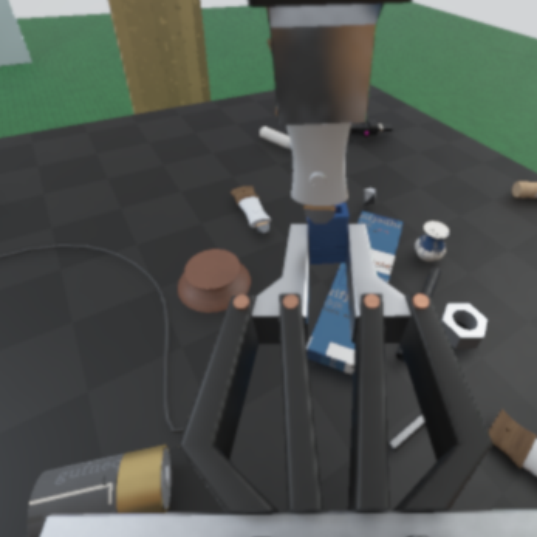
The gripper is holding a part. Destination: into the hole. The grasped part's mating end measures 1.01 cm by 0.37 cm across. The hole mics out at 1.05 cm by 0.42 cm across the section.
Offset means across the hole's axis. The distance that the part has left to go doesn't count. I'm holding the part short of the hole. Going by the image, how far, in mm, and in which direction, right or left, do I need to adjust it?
2.6 mm, right
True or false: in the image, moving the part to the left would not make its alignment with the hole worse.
False
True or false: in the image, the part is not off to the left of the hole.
False
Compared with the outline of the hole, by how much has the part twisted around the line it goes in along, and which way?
Clockwise, 9°.
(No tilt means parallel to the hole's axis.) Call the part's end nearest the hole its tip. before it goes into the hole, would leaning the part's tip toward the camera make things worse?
no
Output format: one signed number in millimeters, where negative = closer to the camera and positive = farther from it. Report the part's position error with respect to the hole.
-6.8
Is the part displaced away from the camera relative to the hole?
No
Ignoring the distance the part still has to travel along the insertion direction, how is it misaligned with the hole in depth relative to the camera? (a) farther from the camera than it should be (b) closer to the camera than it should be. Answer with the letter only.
b
